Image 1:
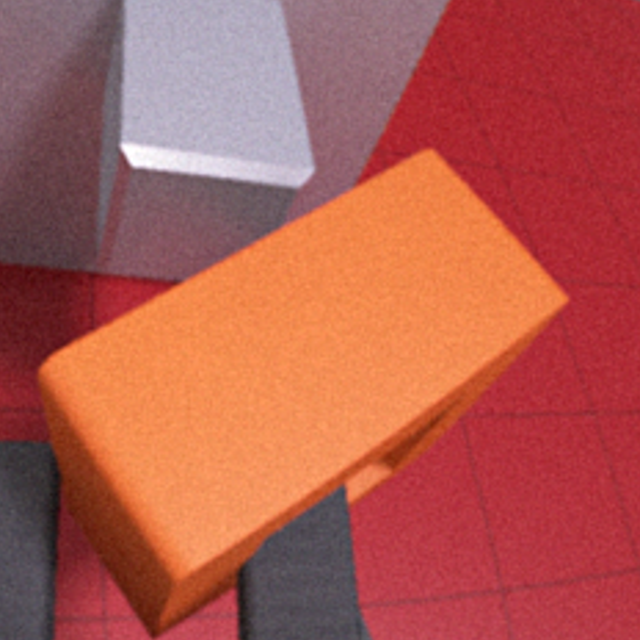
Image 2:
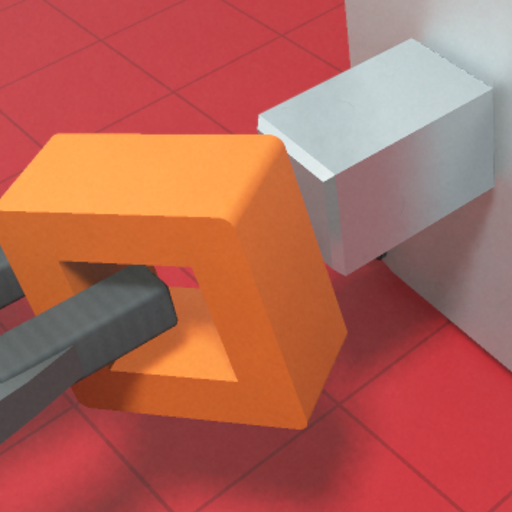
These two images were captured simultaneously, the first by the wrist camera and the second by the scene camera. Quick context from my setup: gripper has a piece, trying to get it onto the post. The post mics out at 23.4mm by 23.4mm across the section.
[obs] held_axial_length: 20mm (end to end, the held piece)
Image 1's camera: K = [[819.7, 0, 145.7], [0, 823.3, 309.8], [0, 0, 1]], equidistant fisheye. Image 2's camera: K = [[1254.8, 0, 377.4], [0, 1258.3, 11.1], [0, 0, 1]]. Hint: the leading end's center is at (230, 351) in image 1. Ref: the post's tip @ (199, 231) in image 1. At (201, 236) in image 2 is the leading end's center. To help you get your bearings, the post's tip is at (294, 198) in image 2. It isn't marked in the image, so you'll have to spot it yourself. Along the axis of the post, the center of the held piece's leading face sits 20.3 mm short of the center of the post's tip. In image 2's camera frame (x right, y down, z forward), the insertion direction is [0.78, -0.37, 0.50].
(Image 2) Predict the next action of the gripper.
Swing the piece's back end 23° up in the image and 25° away from the camera, pivoting on its leading end. Roll it 10° clockwise, as seen from its back end. Move the piece 2.0 mm down in the image and 4.3 mm away from the camera. Then guide it straight on.

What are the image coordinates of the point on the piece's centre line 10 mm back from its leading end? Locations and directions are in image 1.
(284, 423)

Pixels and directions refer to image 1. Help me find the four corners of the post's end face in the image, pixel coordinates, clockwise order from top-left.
(132, 165), (299, 187), (253, 286), (108, 270)

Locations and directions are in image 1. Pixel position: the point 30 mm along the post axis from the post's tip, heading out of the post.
(209, 449)

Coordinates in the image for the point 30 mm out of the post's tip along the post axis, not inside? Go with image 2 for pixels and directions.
(150, 277)

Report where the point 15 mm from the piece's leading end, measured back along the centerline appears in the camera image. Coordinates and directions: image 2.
(162, 299)

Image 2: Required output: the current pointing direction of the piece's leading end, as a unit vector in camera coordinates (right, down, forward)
[0.31, -0.53, 0.79]

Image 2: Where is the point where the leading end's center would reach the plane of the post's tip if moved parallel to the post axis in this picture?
(297, 184)

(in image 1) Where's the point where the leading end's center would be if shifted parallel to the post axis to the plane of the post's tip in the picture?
(220, 209)
